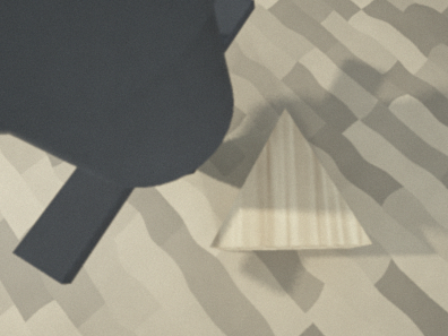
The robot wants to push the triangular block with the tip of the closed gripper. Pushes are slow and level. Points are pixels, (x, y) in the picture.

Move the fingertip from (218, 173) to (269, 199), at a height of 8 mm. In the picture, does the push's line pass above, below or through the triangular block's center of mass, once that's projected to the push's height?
Through it

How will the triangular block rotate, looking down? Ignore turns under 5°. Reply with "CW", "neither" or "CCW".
neither
